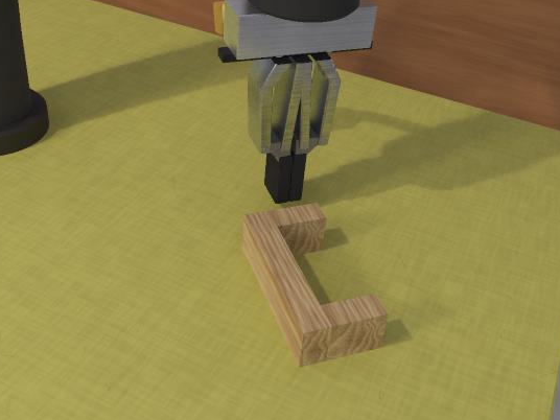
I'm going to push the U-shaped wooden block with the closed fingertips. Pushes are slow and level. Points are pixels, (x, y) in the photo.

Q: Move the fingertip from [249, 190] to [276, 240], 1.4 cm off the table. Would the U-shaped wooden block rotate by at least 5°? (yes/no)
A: no
